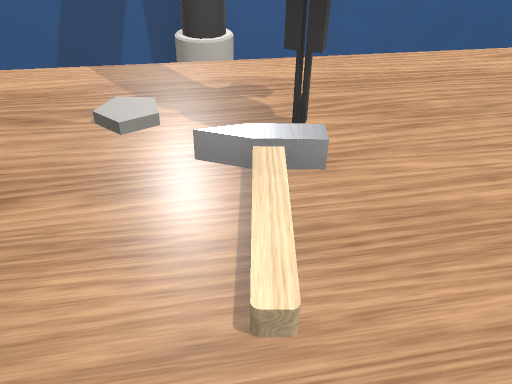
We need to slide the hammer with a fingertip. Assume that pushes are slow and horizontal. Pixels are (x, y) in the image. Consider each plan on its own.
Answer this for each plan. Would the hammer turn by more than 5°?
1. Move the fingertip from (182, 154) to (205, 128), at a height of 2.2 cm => Yes
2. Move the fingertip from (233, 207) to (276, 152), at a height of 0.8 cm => Yes
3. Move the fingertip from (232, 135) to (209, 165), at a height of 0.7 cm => Yes
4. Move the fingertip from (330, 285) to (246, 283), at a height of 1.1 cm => Yes
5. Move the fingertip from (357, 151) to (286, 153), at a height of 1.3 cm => No
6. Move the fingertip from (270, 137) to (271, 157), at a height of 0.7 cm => No
